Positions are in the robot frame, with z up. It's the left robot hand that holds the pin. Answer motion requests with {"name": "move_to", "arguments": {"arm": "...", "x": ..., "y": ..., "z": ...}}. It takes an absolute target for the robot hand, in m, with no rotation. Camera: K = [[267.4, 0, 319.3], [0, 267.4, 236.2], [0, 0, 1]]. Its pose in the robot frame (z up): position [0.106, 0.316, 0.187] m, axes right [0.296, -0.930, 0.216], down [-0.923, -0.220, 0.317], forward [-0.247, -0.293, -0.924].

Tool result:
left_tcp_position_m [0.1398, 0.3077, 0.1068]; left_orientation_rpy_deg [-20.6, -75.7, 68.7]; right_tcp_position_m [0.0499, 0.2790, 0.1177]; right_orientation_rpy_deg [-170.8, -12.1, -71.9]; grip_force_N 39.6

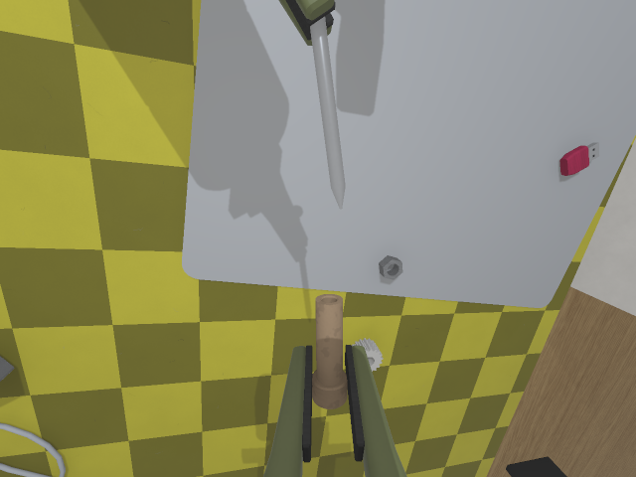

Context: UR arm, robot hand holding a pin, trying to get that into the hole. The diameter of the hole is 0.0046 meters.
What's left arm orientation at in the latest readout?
[-20.6, -75.7, 68.7]

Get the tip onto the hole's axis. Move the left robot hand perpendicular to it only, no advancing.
{"name": "move_to", "arguments": {"arm": "left", "x": 0.1389, "y": 0.3113, "z": 0.1077}}

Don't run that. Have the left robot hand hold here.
{"name": "move_to", "arguments": {"arm": "left", "x": 0.1398, "y": 0.3077, "z": 0.1068}}
